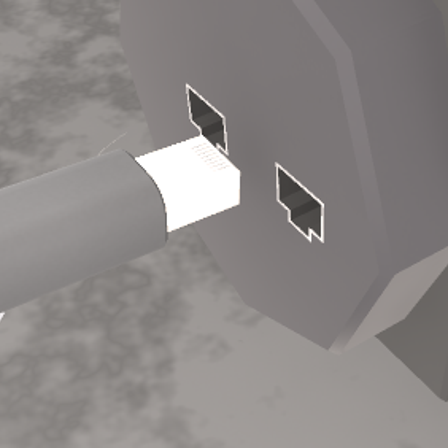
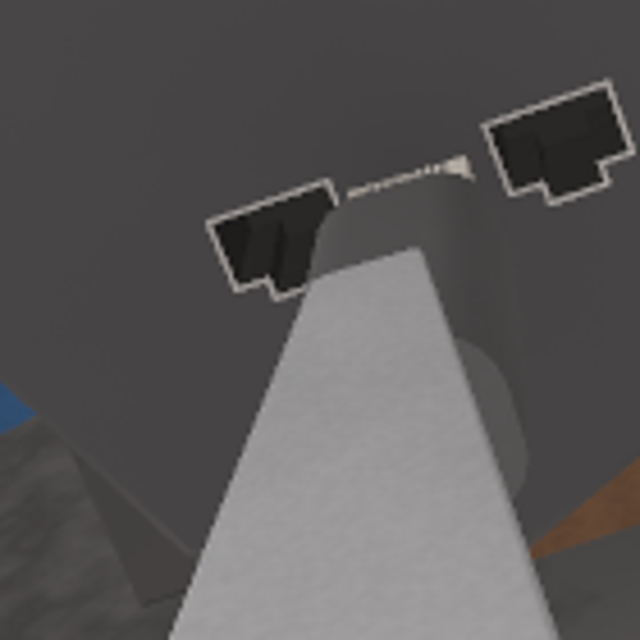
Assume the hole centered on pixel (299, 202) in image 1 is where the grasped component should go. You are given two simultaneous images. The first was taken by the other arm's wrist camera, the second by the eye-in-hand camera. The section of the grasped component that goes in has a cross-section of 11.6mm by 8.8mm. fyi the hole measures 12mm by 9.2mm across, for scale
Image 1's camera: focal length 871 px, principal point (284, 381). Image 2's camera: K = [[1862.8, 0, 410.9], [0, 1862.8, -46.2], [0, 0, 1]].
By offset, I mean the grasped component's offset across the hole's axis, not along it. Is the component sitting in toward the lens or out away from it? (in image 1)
out
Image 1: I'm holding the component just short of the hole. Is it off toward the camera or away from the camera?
It's off away from the camera.
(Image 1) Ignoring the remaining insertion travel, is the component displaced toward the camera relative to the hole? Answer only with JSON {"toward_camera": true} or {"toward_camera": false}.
{"toward_camera": false}
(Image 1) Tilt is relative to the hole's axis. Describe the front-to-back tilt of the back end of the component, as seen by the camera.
Leaning toward the camera
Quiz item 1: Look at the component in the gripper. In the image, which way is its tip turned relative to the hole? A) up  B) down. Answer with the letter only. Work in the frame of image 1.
B
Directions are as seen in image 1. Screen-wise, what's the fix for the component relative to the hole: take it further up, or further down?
Take it further down on the screen.
